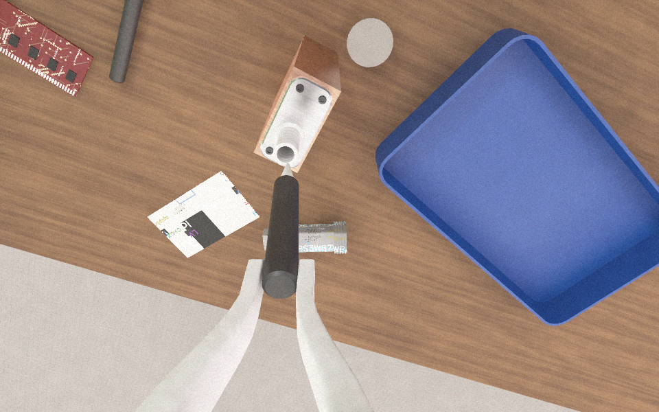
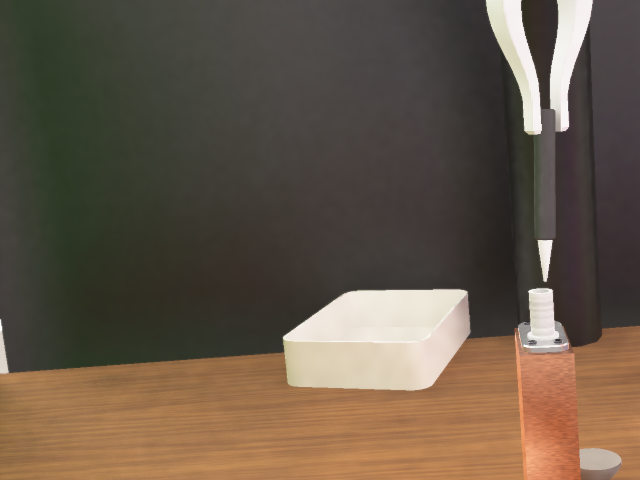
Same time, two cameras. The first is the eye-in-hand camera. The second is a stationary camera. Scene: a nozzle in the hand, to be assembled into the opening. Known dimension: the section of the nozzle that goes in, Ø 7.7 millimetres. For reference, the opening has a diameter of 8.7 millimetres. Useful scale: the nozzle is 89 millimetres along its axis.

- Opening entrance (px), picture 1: [285, 154]
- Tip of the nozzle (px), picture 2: [545, 281]
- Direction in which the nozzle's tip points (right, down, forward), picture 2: [0.04, 0.99, 0.14]
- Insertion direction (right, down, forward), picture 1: [0.00, -0.50, 0.87]

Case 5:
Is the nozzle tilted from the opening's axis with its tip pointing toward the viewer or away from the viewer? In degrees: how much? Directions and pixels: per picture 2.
Toward, 1.7 degrees

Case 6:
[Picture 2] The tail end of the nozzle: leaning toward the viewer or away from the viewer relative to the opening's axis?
Away
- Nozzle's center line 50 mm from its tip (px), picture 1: [284, 218]
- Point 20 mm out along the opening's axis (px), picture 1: [281, 172]
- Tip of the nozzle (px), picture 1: [287, 164]
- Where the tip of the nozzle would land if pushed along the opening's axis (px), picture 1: [288, 159]

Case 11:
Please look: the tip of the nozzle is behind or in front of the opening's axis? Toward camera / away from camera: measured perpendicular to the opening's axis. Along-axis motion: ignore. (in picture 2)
In front

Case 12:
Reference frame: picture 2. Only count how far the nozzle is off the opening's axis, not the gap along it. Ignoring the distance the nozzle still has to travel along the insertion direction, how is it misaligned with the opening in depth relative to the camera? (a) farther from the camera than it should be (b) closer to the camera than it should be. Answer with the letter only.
b
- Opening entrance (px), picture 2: [540, 291]
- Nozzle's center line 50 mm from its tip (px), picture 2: [544, 185]
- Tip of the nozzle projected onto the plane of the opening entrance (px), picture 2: [545, 291]
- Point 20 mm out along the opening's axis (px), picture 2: [538, 253]

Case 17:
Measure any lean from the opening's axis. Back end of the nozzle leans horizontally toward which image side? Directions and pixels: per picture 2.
Right

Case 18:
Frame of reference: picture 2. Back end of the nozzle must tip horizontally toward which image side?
Left
